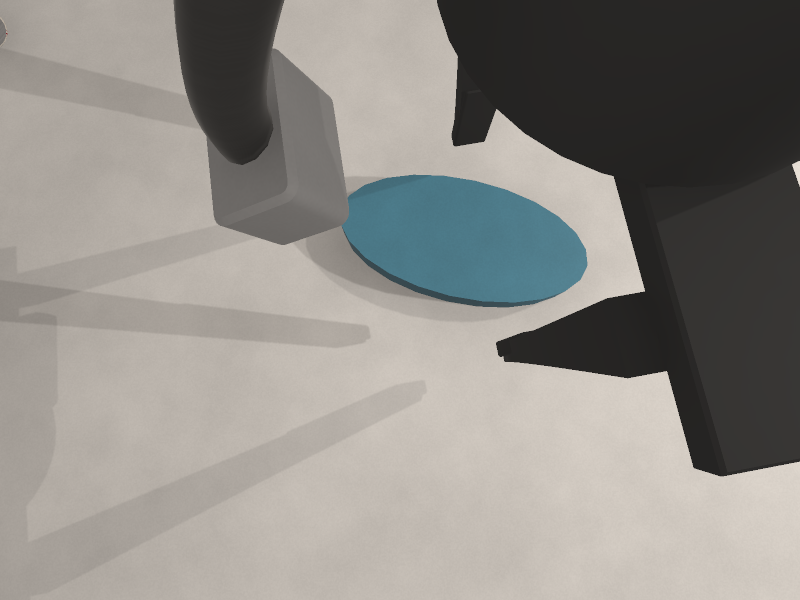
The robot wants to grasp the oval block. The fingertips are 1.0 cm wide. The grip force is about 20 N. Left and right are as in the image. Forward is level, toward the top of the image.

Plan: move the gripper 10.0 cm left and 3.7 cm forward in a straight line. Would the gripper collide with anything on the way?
No.
